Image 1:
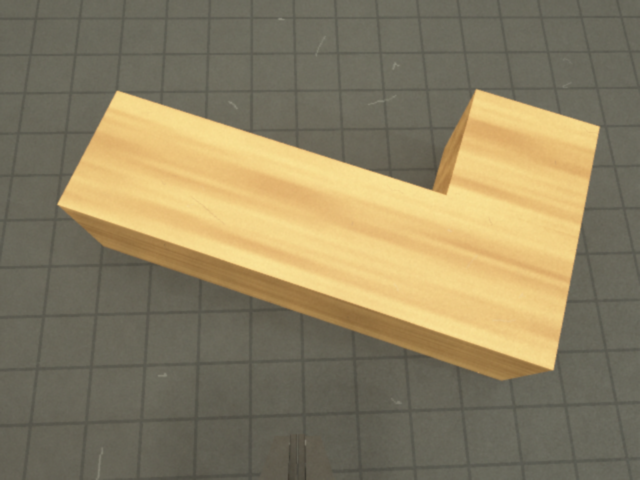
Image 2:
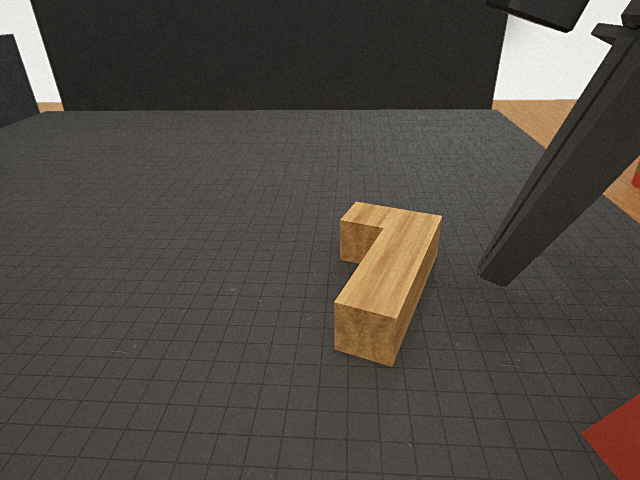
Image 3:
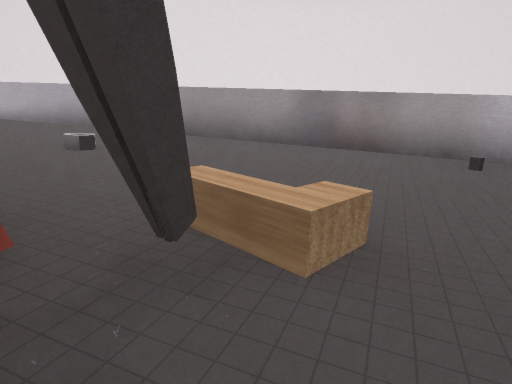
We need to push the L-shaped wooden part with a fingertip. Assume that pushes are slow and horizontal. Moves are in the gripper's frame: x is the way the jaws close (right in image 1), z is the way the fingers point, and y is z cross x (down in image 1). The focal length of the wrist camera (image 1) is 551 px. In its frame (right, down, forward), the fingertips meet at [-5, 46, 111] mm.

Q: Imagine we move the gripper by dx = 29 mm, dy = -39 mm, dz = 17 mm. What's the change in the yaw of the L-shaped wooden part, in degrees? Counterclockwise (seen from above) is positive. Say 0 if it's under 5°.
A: 21

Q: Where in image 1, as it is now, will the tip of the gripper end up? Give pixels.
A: [426, 267]

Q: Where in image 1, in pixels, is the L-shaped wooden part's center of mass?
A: [358, 230]

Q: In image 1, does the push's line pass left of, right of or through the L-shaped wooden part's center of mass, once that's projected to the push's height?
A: Right of it
